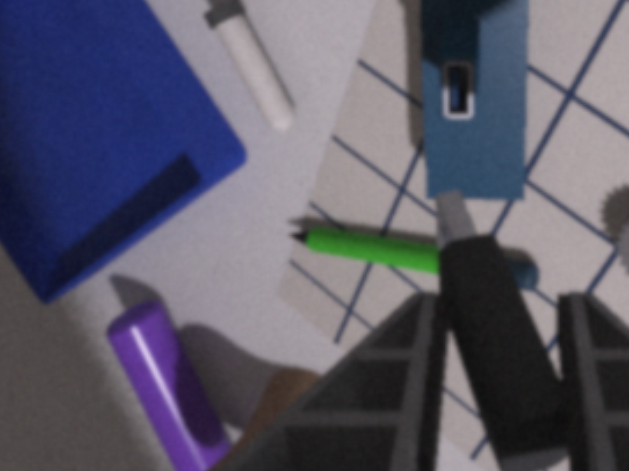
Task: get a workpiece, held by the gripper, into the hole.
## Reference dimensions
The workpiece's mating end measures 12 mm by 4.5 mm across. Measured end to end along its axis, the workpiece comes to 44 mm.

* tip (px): [447, 215]
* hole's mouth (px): [458, 90]
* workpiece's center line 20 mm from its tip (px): [481, 303]
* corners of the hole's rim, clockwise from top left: [447, 65], [468, 65], [469, 114], [448, 114]
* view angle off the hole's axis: 25°
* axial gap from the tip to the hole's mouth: 38.2 mm
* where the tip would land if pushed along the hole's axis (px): [459, 118]
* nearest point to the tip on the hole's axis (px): [446, 181]
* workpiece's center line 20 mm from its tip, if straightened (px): [438, 291]
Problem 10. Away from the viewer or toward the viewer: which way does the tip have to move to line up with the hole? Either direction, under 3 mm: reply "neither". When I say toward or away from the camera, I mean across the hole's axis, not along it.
toward
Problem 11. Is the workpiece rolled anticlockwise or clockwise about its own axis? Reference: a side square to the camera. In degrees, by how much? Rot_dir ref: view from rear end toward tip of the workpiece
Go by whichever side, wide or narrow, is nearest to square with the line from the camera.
15° clockwise
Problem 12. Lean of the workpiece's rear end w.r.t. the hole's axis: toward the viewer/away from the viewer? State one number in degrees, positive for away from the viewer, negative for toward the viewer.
+8
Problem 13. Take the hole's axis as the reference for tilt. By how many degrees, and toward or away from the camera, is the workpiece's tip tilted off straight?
8 degrees, toward the camera.
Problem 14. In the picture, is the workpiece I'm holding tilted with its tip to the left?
Yes
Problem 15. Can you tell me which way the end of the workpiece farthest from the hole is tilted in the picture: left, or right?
Right
